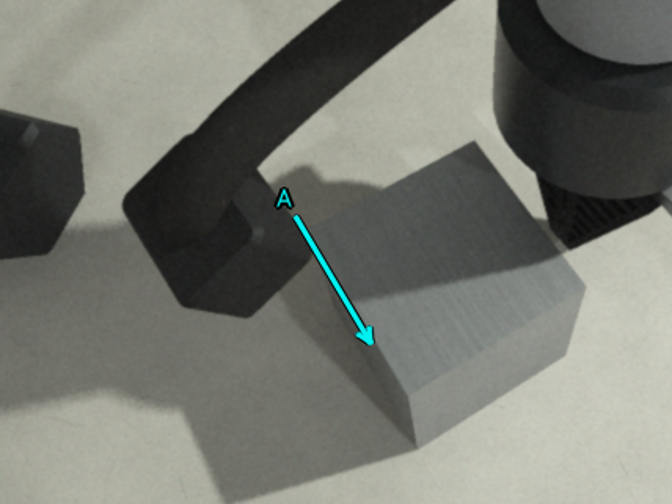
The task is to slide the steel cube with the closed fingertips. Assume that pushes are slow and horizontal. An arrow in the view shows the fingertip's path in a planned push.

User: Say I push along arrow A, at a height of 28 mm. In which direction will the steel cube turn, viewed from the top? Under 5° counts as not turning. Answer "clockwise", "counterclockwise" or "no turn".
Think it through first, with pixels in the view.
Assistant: The push goes from (296, 217) to (370, 342).
In the view, it goes mostly down.
The center of mass is at (445, 296). Projected to the push's height, it's at (446, 300).
The push's line passes left of the center of mass.
Pushing down, left of the center of mass, turns it counterclockwise.
Answer: counterclockwise
